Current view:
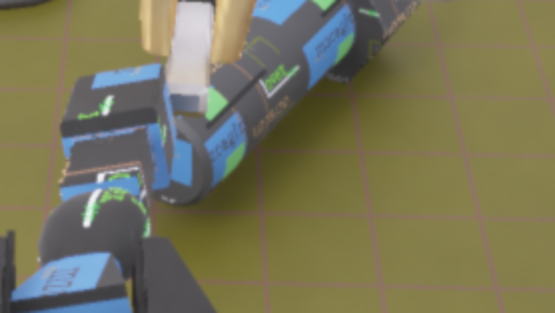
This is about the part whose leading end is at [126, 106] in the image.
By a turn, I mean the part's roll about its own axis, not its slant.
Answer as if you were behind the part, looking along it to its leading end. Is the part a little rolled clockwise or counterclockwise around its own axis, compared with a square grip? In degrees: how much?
11° counterclockwise

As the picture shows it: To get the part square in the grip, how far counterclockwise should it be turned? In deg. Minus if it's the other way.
-11
